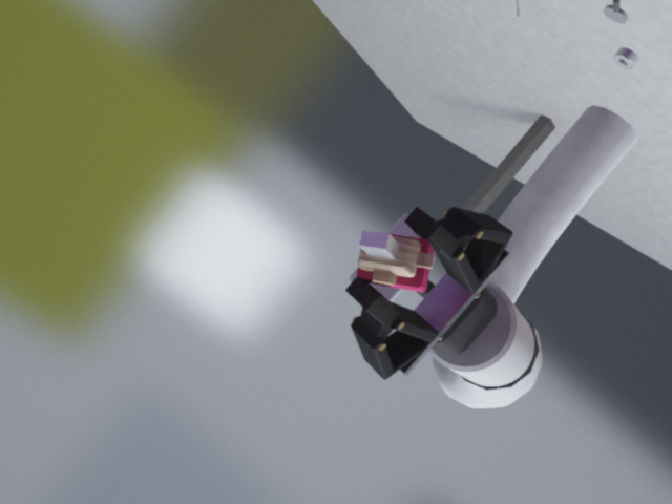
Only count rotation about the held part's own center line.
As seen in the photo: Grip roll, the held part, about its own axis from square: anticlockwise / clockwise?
Anticlockwise
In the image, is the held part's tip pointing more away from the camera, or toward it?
Toward
